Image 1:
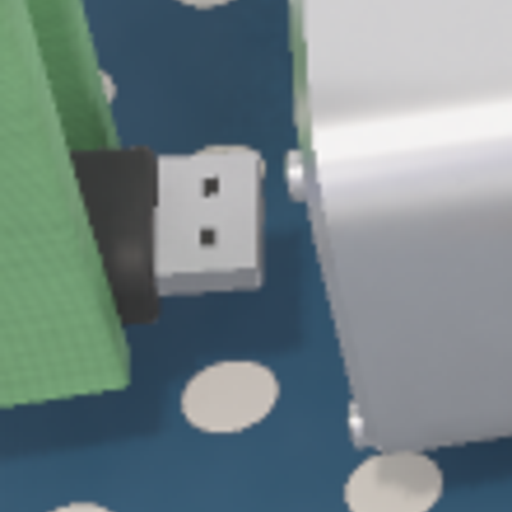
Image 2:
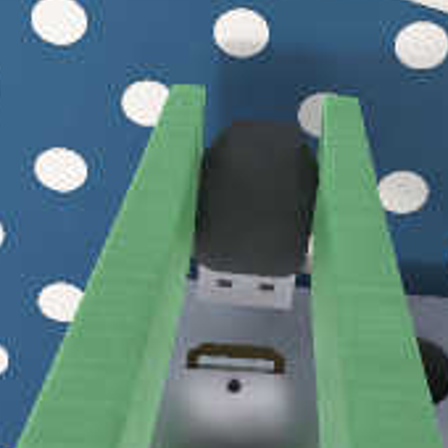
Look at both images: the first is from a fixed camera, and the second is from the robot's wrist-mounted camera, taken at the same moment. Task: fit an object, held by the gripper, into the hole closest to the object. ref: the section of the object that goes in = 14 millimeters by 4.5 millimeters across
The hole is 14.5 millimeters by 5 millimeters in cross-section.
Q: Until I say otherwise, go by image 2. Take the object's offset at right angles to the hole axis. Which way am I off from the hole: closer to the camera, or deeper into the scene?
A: Deeper into the scene.
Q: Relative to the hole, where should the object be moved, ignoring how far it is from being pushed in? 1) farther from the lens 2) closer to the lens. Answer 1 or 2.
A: 2
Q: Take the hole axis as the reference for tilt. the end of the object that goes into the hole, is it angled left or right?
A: left
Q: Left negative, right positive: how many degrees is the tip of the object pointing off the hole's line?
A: -2°
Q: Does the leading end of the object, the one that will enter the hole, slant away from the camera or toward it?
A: away
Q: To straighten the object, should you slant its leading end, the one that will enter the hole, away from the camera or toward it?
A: toward
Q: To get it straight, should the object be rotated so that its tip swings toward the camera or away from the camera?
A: Toward the camera
